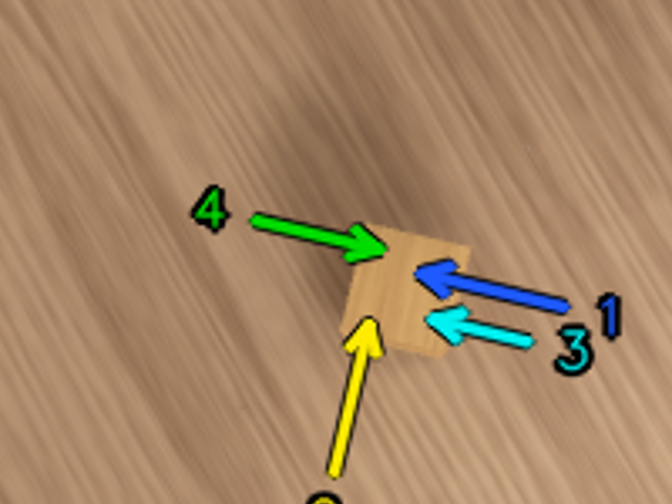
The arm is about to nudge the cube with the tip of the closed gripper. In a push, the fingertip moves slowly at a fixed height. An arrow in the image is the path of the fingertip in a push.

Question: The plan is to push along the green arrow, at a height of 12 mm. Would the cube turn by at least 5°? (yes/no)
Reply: yes
